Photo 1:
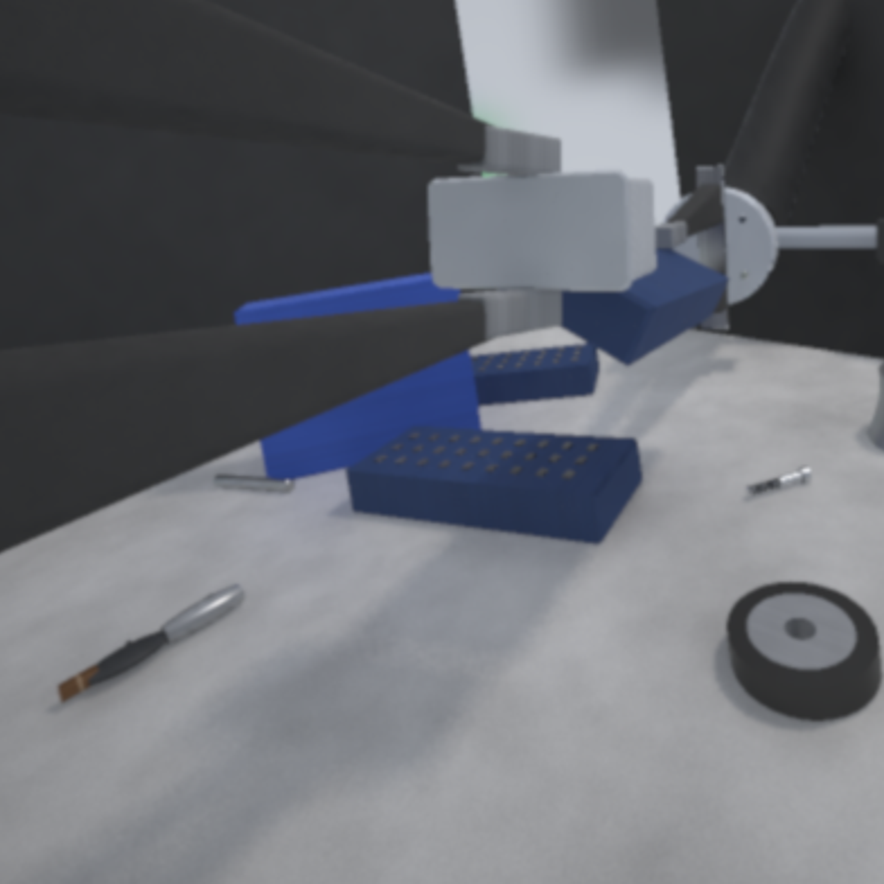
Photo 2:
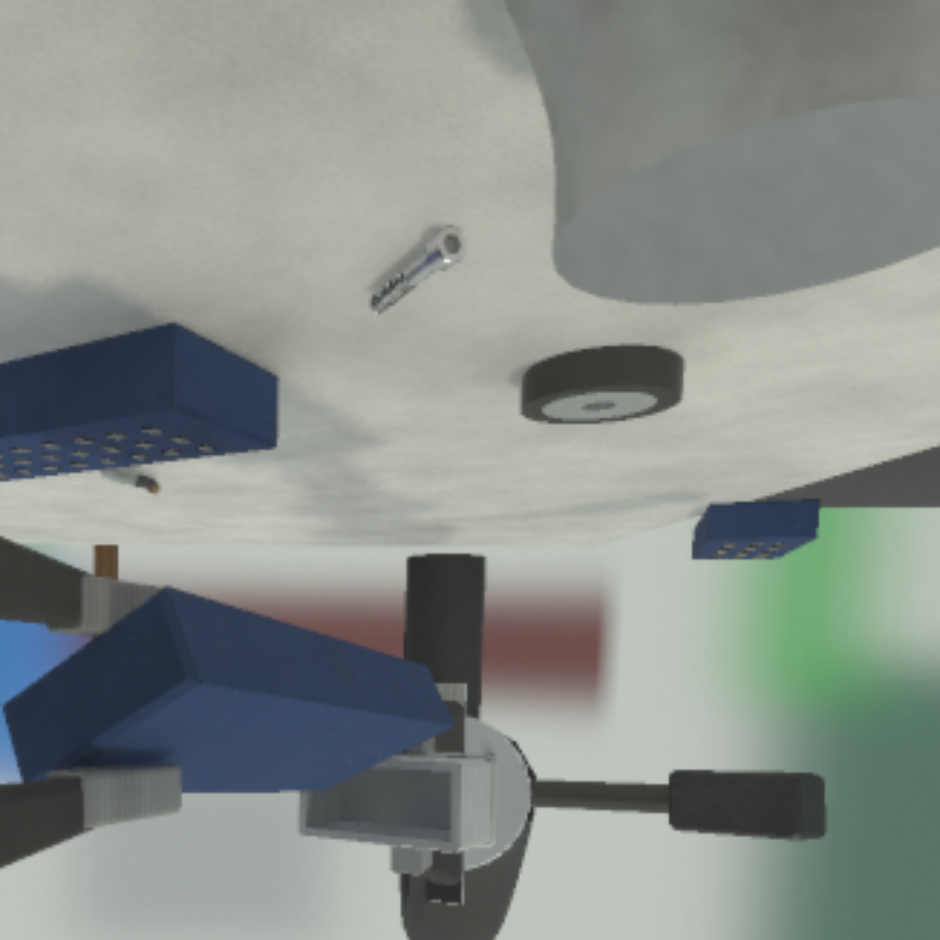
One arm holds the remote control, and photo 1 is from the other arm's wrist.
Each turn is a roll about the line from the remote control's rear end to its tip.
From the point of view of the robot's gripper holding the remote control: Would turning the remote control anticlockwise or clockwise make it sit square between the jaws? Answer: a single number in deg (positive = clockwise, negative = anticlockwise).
27

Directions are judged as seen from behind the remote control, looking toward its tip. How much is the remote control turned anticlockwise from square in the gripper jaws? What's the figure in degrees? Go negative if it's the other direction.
27
